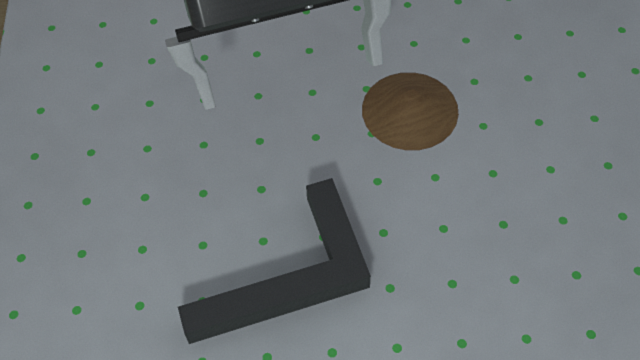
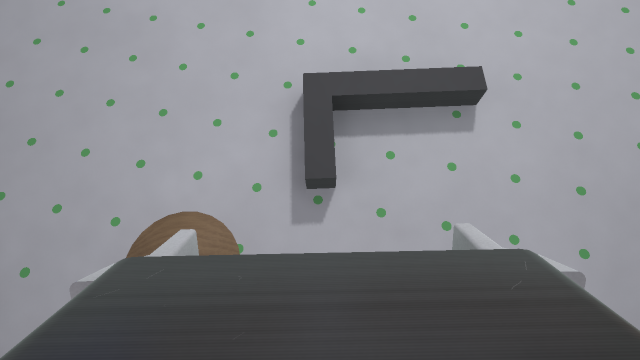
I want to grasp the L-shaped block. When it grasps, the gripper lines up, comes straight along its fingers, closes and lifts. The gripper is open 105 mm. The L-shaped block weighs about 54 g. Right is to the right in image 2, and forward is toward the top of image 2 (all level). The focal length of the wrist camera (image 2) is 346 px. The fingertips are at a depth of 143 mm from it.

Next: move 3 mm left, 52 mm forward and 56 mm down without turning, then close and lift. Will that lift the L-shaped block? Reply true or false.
true
